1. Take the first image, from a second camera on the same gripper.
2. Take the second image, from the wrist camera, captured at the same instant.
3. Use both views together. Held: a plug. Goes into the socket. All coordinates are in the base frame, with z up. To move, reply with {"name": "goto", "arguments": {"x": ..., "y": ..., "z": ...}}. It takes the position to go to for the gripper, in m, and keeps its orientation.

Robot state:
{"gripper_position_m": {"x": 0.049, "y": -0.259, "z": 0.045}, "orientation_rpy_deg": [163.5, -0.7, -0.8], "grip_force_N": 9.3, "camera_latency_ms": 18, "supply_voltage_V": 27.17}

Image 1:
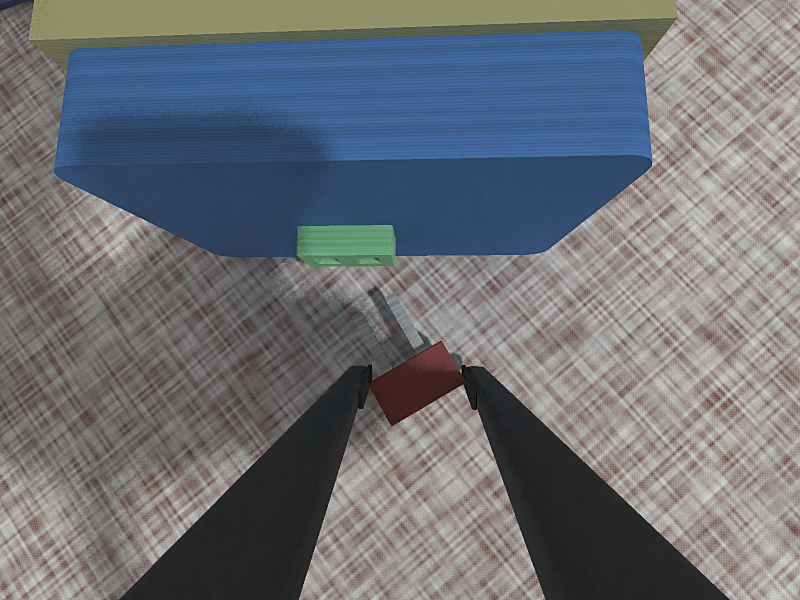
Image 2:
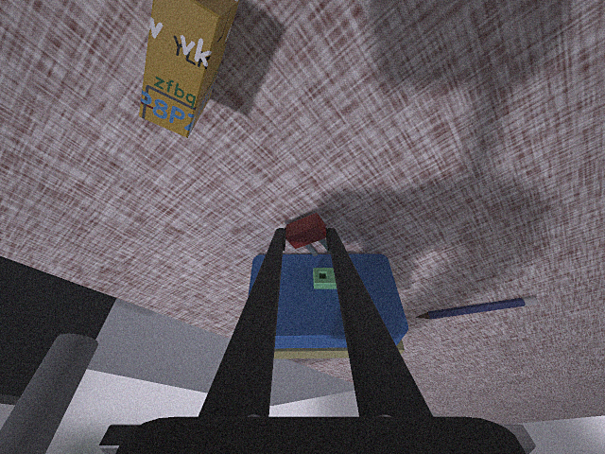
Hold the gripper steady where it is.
{"name": "goto", "arguments": {"x": 0.049, "y": -0.259, "z": 0.045}}
